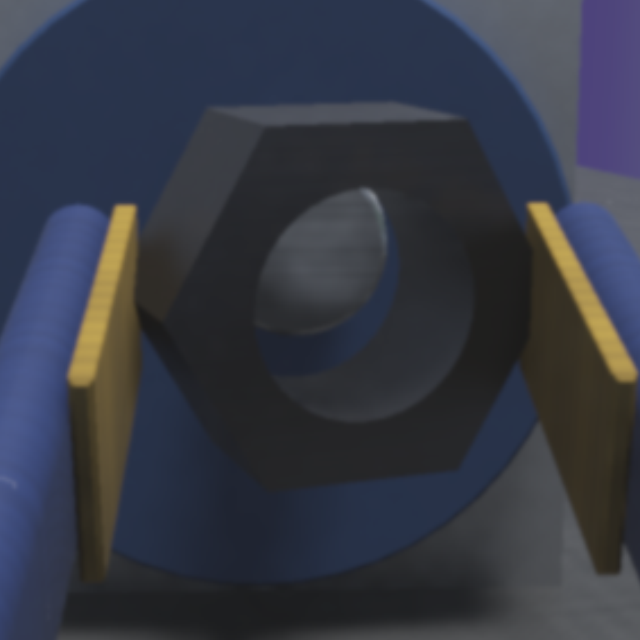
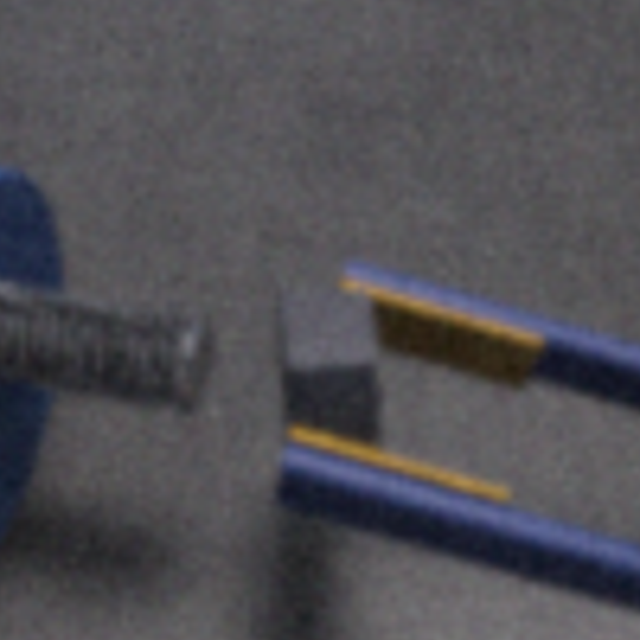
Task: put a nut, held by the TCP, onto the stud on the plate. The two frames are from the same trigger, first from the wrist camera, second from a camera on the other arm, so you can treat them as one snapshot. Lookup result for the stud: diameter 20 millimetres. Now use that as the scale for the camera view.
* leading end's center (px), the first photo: (300, 272)
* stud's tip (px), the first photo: (297, 247)
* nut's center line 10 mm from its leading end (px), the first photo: (337, 291)
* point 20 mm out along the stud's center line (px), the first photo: (300, 278)
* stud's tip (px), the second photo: (200, 368)
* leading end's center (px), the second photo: (283, 383)
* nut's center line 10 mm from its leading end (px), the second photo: (335, 380)
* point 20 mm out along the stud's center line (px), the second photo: (300, 386)
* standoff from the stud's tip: 16.7 mm
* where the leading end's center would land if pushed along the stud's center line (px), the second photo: (200, 368)
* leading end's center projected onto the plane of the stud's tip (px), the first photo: (297, 247)
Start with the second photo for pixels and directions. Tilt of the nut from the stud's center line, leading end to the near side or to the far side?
near side
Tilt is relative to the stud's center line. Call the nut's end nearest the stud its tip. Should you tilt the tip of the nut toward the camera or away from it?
away
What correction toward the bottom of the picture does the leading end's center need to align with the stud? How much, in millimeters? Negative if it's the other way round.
0.0
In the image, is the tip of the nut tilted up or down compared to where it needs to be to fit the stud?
down
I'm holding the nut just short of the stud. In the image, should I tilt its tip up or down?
Up
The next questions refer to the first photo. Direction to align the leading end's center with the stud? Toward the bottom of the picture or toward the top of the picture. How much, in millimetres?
0.0 mm
